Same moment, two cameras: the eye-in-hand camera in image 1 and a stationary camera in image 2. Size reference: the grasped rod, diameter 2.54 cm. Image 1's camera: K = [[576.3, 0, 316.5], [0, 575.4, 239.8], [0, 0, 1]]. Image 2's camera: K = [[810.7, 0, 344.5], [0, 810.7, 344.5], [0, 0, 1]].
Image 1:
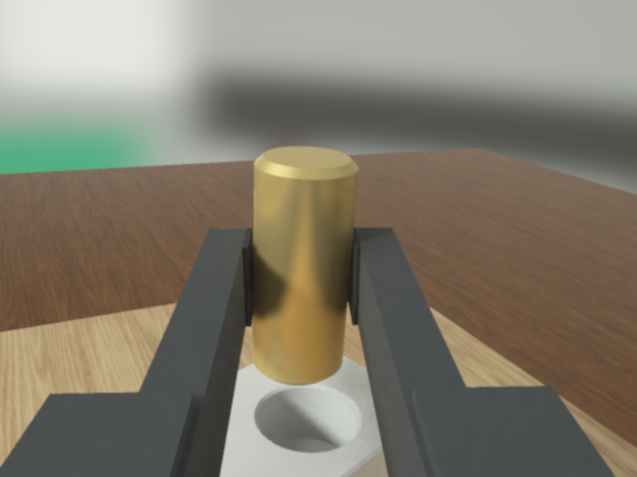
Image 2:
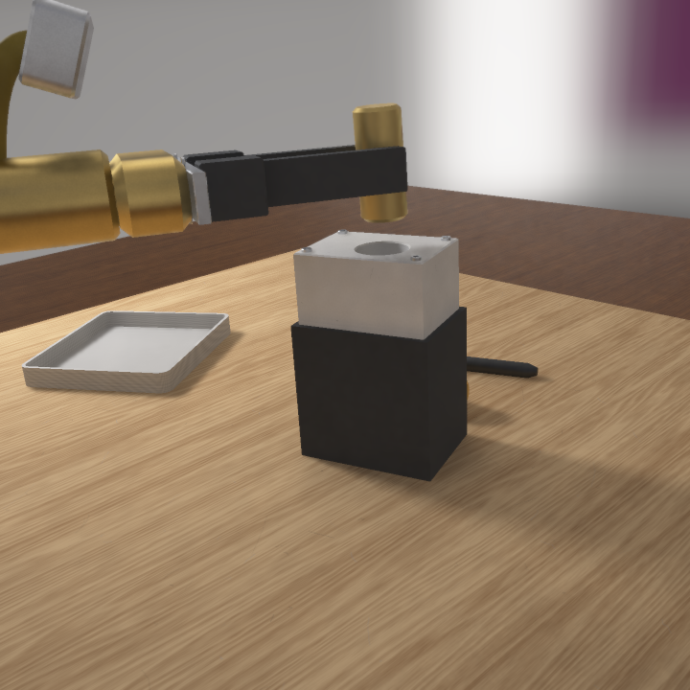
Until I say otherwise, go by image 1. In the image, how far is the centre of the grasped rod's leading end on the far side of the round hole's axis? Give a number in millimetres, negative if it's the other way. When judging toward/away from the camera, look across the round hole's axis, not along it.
+3
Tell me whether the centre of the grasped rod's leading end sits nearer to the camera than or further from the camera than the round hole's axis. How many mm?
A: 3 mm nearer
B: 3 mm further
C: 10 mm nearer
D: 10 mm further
B
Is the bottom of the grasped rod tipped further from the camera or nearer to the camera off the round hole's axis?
further
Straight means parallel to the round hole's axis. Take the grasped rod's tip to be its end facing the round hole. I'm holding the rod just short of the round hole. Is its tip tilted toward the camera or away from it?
Away from the camera.
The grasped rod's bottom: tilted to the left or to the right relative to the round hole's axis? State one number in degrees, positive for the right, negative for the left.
+1
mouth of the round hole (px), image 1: (308, 415)
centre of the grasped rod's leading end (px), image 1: (297, 362)
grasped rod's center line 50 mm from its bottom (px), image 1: (305, 192)
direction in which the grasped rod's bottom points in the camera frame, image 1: [-0.05, 0.92, 0.38]
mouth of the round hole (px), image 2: (382, 248)
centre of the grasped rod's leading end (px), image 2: (384, 218)
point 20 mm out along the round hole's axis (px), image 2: (380, 211)
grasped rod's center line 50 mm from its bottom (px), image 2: (377, 123)
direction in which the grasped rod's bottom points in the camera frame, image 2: [0.09, 0.93, 0.36]
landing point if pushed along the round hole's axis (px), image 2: (385, 245)
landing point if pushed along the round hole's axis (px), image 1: (294, 407)
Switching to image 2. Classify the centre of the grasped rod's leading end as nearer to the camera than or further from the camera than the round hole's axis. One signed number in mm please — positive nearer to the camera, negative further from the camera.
-5
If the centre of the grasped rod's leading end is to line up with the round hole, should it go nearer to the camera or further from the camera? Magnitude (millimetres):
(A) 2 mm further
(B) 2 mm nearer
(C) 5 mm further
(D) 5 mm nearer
D
